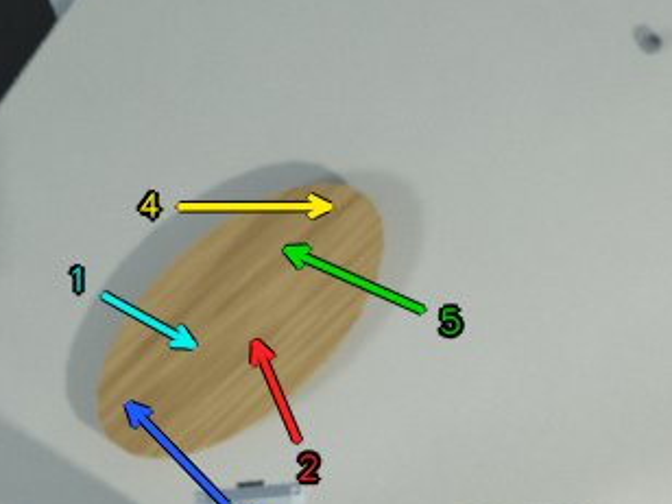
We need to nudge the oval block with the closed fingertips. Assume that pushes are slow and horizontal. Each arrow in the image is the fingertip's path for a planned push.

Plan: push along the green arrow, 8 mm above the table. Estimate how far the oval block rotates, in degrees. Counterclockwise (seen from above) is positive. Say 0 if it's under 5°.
28
